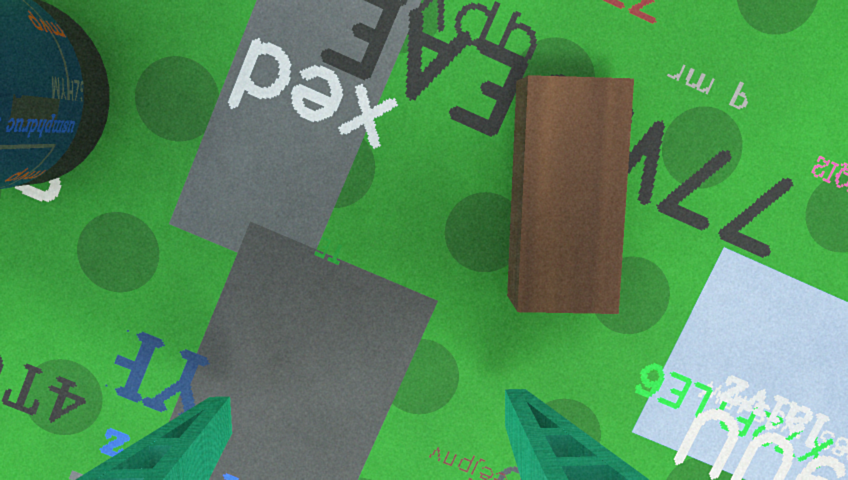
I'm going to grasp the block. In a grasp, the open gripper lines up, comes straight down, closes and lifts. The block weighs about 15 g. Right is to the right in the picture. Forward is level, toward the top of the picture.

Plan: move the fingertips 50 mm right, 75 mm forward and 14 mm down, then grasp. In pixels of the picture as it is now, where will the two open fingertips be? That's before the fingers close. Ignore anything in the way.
[439, 95] and [705, 91]

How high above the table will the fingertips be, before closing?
9 mm

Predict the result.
It's held firmly, and lifts cleanly.
